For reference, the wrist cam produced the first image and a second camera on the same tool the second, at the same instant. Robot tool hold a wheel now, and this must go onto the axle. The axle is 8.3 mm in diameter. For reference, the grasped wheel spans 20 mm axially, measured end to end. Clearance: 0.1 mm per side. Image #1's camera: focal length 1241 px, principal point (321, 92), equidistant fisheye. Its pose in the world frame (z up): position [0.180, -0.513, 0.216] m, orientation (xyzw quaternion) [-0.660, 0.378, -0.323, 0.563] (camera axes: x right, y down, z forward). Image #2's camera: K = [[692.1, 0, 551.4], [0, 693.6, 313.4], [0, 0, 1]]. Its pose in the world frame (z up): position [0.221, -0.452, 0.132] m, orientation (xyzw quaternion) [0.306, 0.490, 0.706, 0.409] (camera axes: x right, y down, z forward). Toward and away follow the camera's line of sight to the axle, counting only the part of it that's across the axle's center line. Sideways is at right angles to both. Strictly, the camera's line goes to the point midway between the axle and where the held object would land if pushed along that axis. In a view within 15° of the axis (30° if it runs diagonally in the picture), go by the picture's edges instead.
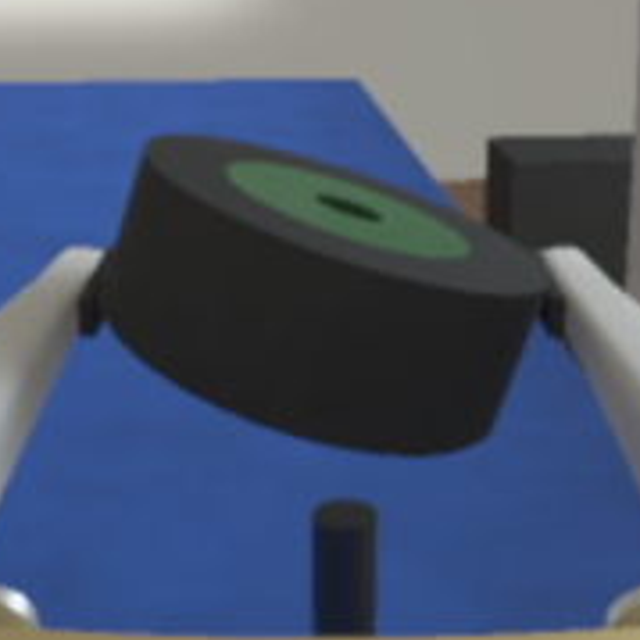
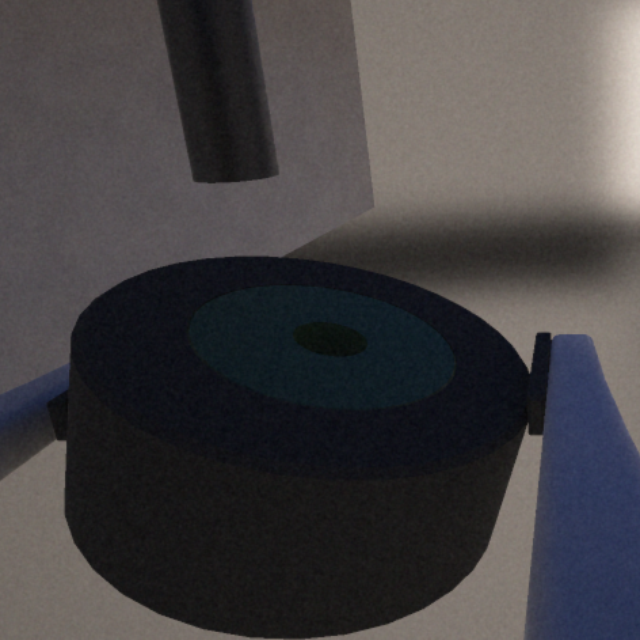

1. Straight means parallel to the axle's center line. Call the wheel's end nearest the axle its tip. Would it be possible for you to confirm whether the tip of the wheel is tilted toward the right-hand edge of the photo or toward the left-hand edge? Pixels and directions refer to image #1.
It is tilted toward the left-hand edge.
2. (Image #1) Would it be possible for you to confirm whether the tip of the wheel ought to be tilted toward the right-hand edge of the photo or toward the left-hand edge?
It ought to be tilted toward the right-hand edge.
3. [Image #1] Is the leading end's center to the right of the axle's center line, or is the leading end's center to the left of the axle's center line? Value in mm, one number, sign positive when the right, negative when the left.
-6
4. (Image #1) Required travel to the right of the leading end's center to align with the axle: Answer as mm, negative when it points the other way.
6
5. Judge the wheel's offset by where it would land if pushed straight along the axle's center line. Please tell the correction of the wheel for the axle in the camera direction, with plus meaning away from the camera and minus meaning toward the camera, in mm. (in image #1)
-4 mm
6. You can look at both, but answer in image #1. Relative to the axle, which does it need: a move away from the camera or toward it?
toward
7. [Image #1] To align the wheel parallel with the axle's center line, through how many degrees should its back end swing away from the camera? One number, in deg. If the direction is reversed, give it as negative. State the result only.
-2
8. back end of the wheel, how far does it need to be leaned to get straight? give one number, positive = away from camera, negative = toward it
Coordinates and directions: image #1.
-2°
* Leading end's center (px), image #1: (297, 358)
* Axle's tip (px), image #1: (345, 514)
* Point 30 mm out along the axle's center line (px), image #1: (346, 286)
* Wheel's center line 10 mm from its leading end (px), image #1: (322, 283)
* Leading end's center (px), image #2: (330, 338)
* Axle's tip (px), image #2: (237, 176)
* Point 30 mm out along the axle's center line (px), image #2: (283, 433)
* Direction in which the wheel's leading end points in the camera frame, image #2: [0.28, -0.89, -0.35]
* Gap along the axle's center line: 20 mm
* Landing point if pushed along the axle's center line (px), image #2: (306, 170)
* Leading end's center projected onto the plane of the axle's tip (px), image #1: (298, 500)
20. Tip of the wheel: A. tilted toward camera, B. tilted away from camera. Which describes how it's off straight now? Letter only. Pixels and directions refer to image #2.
A
